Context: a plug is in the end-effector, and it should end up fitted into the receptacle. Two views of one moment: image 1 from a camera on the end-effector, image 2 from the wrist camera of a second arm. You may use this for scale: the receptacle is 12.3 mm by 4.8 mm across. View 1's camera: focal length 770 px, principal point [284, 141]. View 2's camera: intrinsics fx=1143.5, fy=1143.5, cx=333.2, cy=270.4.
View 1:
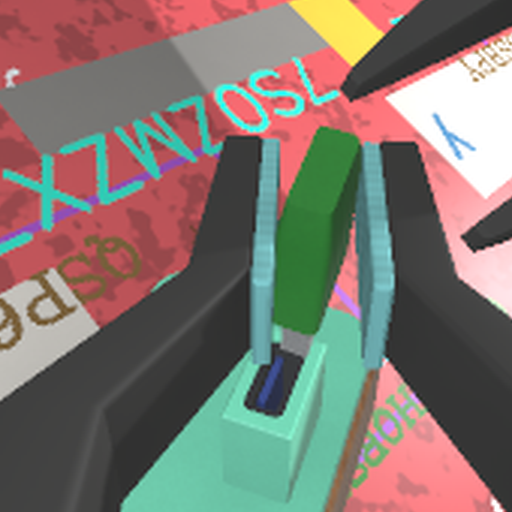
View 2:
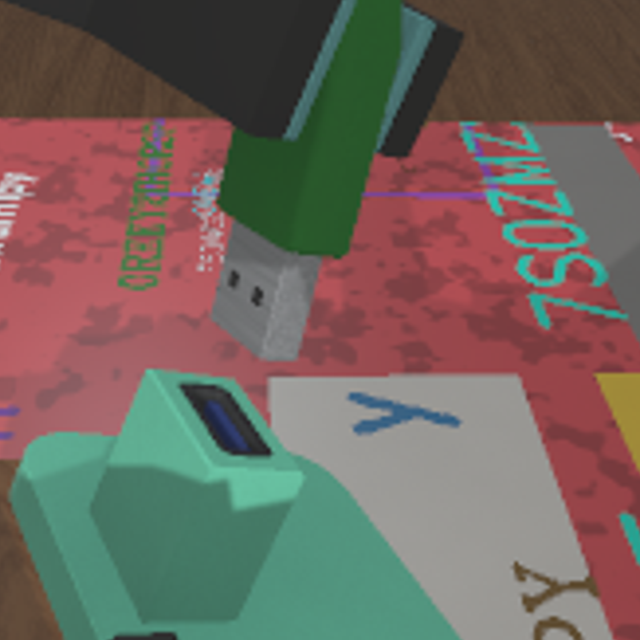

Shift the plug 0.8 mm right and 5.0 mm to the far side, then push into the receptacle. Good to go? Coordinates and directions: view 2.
No. Tilt the plug's tail end 9° right and 5° to the near side, pivoting on its tip. Then make that move, and push it straight in.
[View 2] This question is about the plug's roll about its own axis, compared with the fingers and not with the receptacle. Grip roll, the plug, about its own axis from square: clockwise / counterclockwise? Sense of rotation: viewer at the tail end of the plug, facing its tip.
Clockwise
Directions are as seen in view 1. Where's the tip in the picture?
[305, 321]
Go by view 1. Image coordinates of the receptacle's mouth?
[275, 378]
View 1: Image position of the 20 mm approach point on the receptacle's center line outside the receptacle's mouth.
[277, 299]
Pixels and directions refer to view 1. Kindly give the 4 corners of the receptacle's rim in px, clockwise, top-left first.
[274, 346], [300, 353], [276, 412], [249, 403]
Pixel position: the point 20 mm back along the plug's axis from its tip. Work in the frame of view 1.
[313, 253]
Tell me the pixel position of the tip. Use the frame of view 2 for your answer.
[251, 340]
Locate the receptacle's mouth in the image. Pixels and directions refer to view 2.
[224, 418]
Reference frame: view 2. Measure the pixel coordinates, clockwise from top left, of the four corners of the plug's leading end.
[208, 318], [243, 321], [297, 362], [259, 360]
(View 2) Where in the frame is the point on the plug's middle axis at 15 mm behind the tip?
[285, 204]
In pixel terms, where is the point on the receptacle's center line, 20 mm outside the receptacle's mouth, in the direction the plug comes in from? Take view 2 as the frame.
[292, 265]
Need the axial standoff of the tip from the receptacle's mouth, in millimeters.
12.2
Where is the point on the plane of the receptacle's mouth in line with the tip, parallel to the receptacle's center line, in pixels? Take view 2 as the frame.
[209, 434]
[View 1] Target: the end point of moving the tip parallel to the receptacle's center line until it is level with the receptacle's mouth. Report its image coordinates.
[302, 367]
